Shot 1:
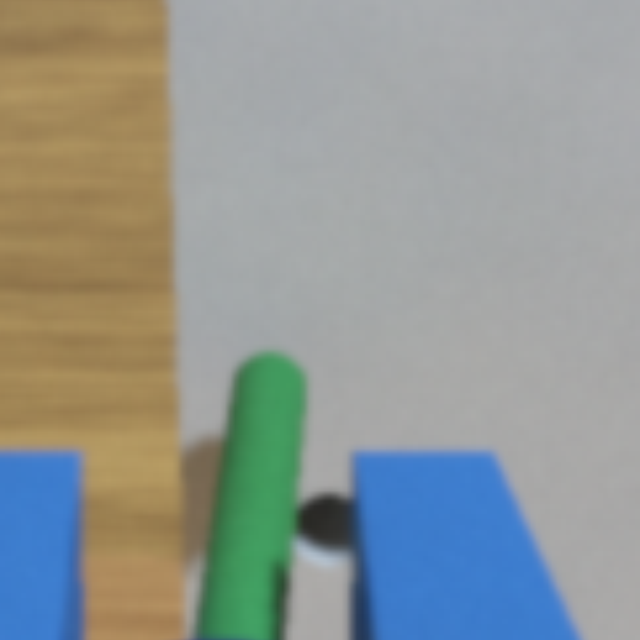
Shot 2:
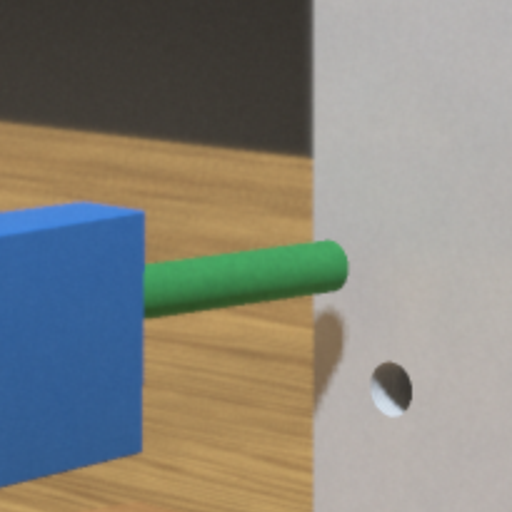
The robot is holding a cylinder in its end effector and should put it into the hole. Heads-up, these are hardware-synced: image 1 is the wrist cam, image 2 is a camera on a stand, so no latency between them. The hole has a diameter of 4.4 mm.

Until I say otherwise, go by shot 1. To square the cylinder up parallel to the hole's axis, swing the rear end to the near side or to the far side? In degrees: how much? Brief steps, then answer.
If it were straight, the cylinder would be seen about 20° from end-on
It's seen about 20° from end-on
Its rear end leans 20 - 20 = 0°
Answer: 0°
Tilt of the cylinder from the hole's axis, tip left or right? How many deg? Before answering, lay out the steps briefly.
Tip at (270, 384)
30 mm back along its center line: (241, 616)
If it were straight, that would be at (281, 617)
The difference has a component of 39.6 px left
At about 22.45 px/mm, that's 39.6 / 22.45 = 1.8 mm
Its rear end leans asin(1.8 / 30) = 3° that way, so its tip points right
Answer: Right, 3°
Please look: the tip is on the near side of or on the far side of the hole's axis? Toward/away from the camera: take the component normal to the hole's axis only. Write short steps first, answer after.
Shot 1: tip at (270, 384), hole at (329, 529)
Shot 2: tip at (334, 265), hole at (391, 389)
Let g be the gap along the axis, d the offset away from shot 1's camera, and s the offset to the right in shot 1
s ≈ -2.7 mm
In shot 1 it looks -8.0 mm out along the axis: 0.39 g + 0.92 d + 0.02 s = -8.0
In shot 2 it looks 2.4 mm out along the axis: 0.66 g + 0.17 d - 0.73 s = 2.4
Solving: g = 3.2 mm, d = -10.0 mm
Answer: Near side
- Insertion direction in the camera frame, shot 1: [0.00, -0.26, 0.96]
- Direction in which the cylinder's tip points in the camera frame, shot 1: [0.06, -0.26, 0.96]
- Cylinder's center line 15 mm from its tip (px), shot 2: (193, 285)
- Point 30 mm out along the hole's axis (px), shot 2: (119, 445)
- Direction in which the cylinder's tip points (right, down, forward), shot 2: [0.69, -0.07, 0.72]
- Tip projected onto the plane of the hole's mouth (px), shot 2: (361, 261)
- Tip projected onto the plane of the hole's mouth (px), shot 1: (269, 364)
